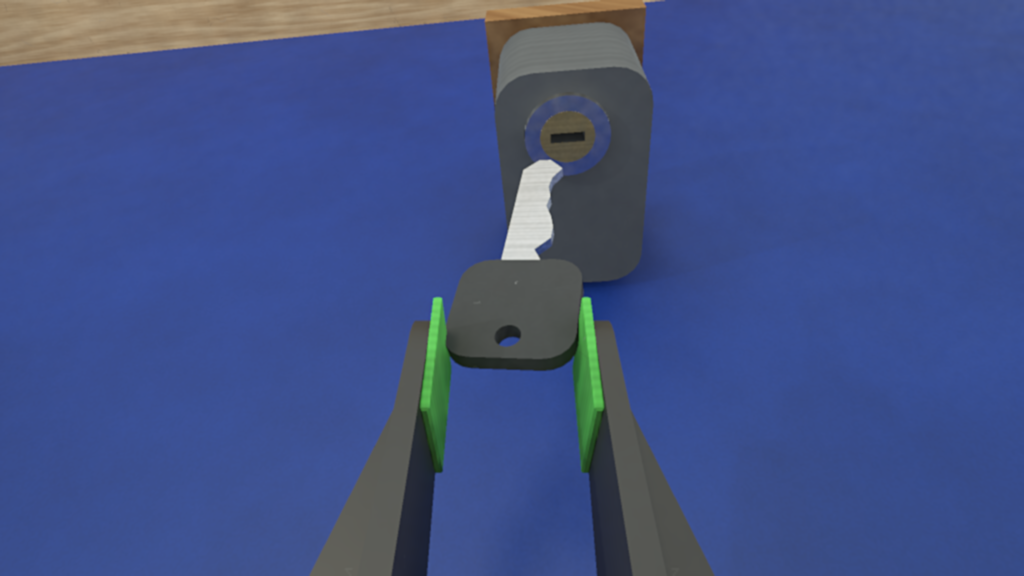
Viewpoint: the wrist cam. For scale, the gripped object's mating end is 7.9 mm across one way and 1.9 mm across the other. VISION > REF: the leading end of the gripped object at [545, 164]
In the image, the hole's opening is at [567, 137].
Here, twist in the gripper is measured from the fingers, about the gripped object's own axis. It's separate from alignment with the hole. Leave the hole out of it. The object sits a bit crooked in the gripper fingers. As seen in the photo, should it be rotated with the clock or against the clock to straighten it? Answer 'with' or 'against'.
with
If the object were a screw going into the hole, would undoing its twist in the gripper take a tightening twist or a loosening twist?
It would take a tightening twist of 10 degrees.
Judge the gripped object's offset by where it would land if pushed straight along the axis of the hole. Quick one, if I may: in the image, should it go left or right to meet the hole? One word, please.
right
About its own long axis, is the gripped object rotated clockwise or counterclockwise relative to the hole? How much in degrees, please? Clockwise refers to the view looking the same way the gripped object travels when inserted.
Counterclockwise, 4°
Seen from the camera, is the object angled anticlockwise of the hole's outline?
Yes
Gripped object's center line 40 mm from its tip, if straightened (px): [552, 297]
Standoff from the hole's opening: 30 mm
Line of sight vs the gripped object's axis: 35°
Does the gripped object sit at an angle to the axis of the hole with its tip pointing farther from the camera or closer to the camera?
Closer
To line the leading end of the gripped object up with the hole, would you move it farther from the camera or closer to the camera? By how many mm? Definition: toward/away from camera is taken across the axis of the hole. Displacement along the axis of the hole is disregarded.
Farther, 10 mm
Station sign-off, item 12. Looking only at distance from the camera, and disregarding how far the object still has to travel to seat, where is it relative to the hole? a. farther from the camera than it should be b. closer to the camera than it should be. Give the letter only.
b
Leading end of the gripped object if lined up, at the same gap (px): [575, 201]
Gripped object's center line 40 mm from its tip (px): [514, 314]
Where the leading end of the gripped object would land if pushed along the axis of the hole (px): [542, 103]
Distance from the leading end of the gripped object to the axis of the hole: 11 mm
